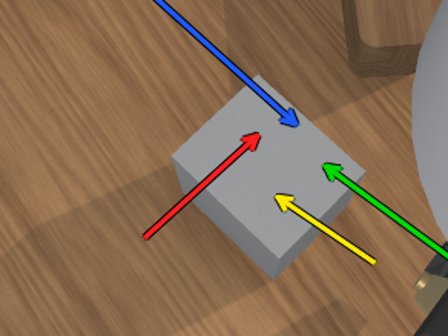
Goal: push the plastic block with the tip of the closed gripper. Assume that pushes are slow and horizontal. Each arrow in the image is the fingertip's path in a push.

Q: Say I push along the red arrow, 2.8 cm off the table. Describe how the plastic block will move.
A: It slides, and turns clockwise by about 40° (seen from above).
